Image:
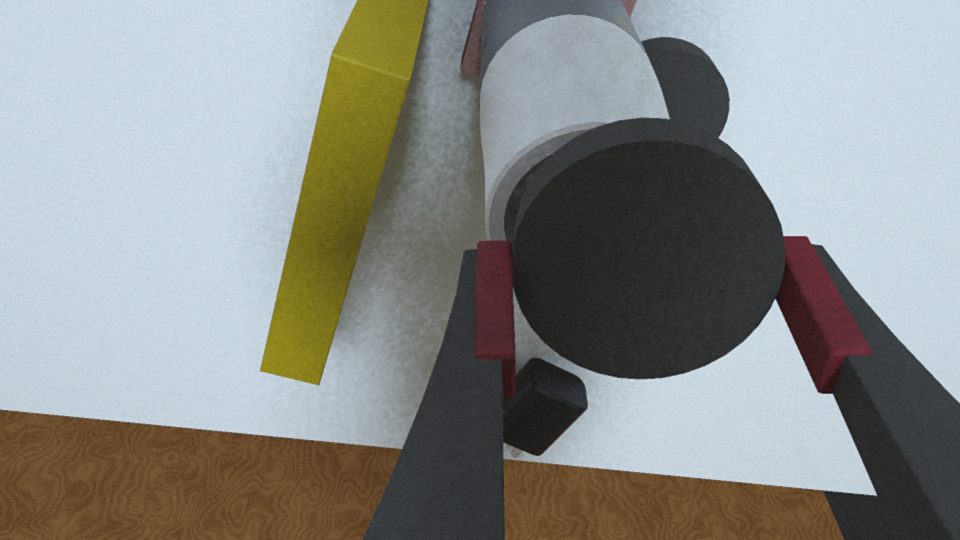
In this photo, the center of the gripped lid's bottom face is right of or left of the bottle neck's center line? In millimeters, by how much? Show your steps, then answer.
Leading end at (638, 237), bottle neck at (591, 222)
Gap along the axis ≈ 6.2 mm
Pushed straight on, it lands at (633, 220)
Its miss has a component of 41.1 px right
Scale that way ≈ 5.1 px/mm
Offset = 41.1 / 5.1 = 8.1 mm
Answer: Right, 8.1 mm

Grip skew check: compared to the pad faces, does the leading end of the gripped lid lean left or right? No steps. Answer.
Right

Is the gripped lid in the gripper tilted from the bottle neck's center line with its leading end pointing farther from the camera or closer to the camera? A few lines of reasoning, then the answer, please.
If it were straight, the gripped lid would be seen about 35° from end-on
It's seen about 26° from end-on
Its rear end leans 35 - 26 = 9° closer to the camera, so its leading end points farther from the camera
Answer: Farther

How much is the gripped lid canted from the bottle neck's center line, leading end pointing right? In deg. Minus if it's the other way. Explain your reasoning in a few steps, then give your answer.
Leading end at (638, 237)
10 mm back along its center line: (643, 261)
If it were straight, that would be at (646, 268)
The difference has a component of 2.2 px left
At about 5.64 px/mm, that's 2.2 / 5.64 = 0.4 mm
Its rear end leans asin(0.4 / 10) = 2° that way, so its leading end points right
Answer: 2

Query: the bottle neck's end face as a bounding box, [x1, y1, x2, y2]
[489, 129, 695, 302]

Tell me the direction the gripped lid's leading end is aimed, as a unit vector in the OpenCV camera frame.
[0.10, -0.47, 0.88]

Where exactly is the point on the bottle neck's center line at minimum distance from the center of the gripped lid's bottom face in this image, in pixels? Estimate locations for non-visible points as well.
(594, 239)
